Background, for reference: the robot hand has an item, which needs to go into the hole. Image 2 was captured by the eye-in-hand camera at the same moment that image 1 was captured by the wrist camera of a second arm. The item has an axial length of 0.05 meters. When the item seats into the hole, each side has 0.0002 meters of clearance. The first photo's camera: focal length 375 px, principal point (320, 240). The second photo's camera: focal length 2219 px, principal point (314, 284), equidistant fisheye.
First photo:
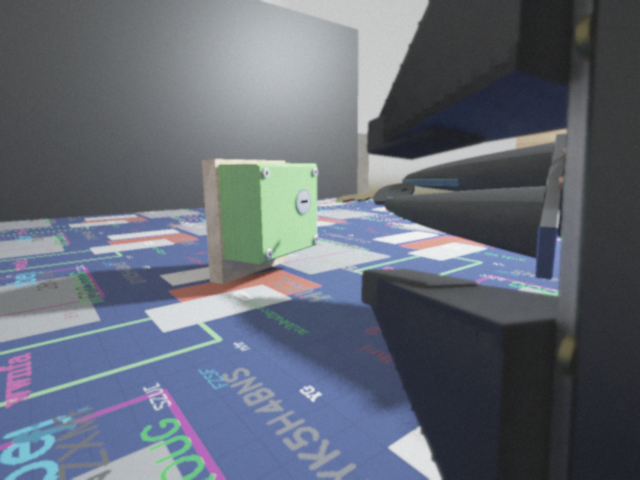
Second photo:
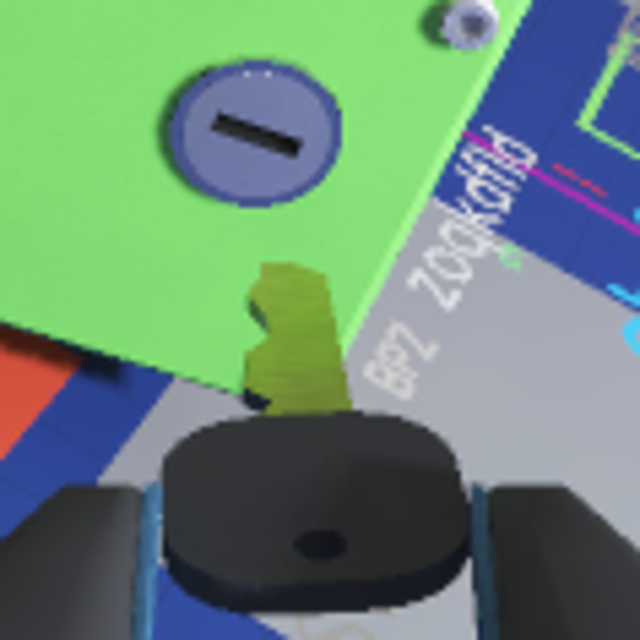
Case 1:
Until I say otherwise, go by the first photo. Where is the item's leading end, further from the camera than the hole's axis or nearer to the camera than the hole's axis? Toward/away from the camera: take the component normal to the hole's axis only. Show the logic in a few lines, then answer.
The first photo: tip at (336, 201), hole at (304, 201)
The second photo: tip at (275, 271), hole at (256, 135)
Let g be the gap along the axis, d the offset away from the first photo's camera, and s the offset downward in the first photo
s ≈ -1.2 mm
In the first photo it looks 20.7 mm out along the axis: 0.84 g + 0.54 d = 20.7
In the second photo it looks 1.4 mm across the axis (right is positive): 0.88 d - 0.48 s = 1.4
Solving: g = 24.0 mm, d = 0.9 mm
Final answer: Further

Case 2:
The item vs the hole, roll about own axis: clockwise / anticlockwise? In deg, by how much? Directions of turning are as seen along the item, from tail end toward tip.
23 degrees anticlockwise
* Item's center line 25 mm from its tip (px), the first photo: (372, 196)
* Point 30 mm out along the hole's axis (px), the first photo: (343, 203)
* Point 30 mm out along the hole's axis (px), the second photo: (261, 315)
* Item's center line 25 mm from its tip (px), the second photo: (298, 414)
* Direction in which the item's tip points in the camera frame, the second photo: [-0.09, -0.47, 0.88]
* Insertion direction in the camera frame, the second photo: [-0.04, -0.58, 0.81]
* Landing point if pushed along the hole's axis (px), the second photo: (270, 130)
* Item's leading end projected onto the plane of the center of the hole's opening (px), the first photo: (304, 199)
